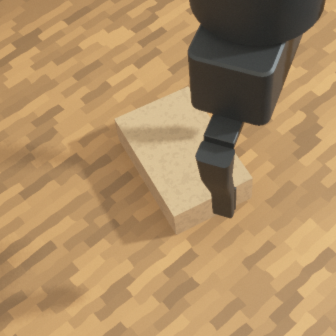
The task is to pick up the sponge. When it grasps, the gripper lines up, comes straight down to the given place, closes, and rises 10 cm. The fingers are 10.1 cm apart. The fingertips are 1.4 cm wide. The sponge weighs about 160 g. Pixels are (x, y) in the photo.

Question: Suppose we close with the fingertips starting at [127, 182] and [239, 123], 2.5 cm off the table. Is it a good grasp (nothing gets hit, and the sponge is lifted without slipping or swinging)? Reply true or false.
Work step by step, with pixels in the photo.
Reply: Way in: clear.
The fingers overlap it by 0.4 cm from their tips.
Width at the pads: 6.6 cm
Once gripped, the pads press on it head-on.
Weight: about 160 g
Center of mass: [182, 158], 0.3 cm horizontally from the middle of where it's gripped
The pads can hold that.
Answer: true
